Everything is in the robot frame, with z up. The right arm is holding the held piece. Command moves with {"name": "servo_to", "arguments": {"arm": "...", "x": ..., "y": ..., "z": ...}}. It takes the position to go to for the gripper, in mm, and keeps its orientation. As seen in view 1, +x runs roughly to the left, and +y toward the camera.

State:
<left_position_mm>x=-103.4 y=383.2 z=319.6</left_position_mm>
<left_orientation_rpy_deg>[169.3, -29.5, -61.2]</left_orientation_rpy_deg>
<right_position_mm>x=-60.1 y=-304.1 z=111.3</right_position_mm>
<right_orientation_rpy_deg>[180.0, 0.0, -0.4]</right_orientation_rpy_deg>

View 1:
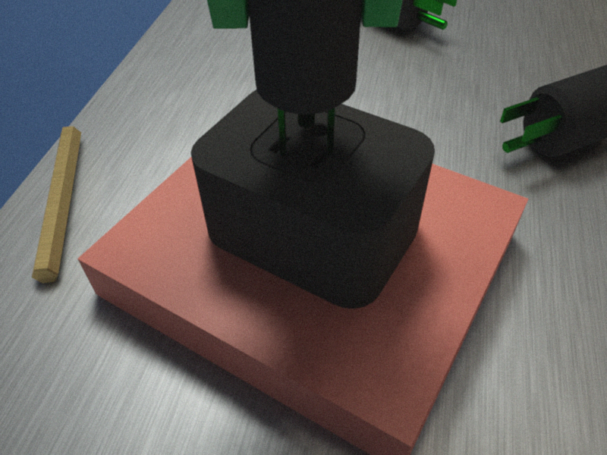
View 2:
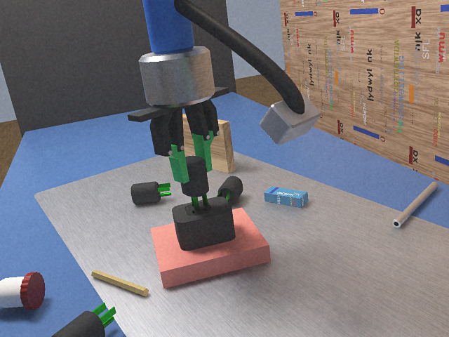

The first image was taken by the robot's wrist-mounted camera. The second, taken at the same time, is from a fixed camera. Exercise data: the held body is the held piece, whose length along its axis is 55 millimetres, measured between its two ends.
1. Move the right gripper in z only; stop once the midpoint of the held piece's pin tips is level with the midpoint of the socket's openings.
{"name": "servo_to", "arguments": {"arm": "right", "x": -60.1, "y": -304.1, "z": 109.1}}
